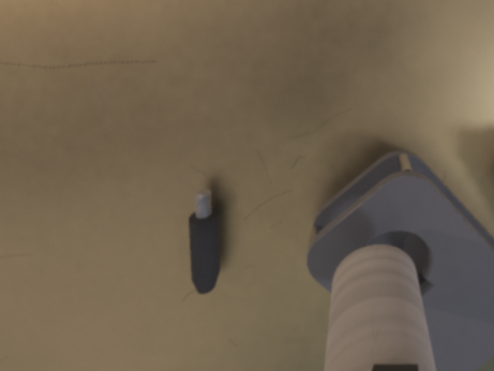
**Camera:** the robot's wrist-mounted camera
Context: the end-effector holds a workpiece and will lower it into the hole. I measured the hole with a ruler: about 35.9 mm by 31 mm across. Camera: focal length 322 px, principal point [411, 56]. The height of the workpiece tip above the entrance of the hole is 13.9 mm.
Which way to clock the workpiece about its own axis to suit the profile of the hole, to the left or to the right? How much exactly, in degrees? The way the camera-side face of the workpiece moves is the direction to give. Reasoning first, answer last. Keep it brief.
Across its tip, its midline runs from [336, 282] to [412, 273]
Matched to the hole, that would run from [346, 301] to [404, 254]
So it's rolled about 40° to the right
So: 40 degrees left

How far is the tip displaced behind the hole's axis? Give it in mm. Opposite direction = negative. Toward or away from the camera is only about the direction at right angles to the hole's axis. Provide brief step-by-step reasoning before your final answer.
Tip at [375, 277], hole at [394, 264]
Gap along the axis ≈ 13.9 mm
Pushed straight in, it lands at [373, 248]
Its miss has a component of 19.9 px toward the viewer
Scale that way ≈ 2.05 px/mm
Offset = 19.9 / 2.05 = 9.7 mm
So: -9.7

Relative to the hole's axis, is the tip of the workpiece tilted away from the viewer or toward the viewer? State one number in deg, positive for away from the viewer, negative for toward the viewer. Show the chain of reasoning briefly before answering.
If it were straight, the workpiece would be seen about 46° from end-on
It's seen about 46° from end-on
Its back end leans 46 - 46 = 0°
So: 0

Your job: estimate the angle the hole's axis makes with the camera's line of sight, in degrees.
45

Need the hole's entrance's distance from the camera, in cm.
16.1 cm

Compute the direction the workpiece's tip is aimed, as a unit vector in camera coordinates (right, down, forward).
[-0.15, -0.20, 0.97]

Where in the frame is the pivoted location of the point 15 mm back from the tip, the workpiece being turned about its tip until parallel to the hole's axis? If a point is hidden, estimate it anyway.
[377, 318]
